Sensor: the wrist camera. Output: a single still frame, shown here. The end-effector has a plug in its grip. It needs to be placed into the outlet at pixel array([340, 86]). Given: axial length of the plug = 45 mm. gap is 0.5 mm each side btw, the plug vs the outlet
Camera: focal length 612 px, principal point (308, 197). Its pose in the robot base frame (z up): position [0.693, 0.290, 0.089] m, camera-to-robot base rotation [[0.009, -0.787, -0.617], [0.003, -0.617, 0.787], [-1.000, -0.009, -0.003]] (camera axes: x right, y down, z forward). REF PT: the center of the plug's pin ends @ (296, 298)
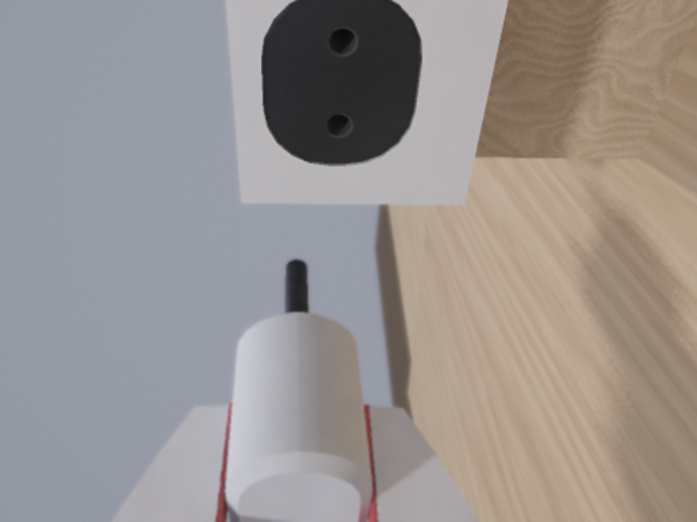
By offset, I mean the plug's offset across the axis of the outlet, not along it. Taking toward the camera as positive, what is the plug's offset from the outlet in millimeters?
-35.3 mm

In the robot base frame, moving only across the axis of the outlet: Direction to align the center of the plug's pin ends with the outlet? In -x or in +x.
+x

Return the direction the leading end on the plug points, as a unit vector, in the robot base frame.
[0.00, 1.00, 0.03]

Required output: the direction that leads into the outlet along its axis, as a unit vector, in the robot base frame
[0.00, 1.00, 0.00]

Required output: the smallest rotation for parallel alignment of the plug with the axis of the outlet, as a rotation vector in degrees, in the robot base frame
[-2, 0, 0]

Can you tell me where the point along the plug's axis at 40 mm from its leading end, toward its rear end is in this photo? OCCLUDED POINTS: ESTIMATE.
(298, 489)

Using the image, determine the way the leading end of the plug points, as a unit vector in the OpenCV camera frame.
[-0.03, -0.62, 0.79]

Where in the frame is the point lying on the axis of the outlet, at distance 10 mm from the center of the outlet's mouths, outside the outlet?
(342, 110)

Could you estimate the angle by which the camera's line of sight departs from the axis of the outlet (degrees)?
28°

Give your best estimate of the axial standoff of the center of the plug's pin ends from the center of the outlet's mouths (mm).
25.4 mm

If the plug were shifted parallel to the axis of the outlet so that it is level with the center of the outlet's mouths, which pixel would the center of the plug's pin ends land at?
(298, 219)

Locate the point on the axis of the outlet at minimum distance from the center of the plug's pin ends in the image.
(346, 156)

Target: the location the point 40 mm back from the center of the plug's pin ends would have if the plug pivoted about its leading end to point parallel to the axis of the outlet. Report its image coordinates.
(291, 489)
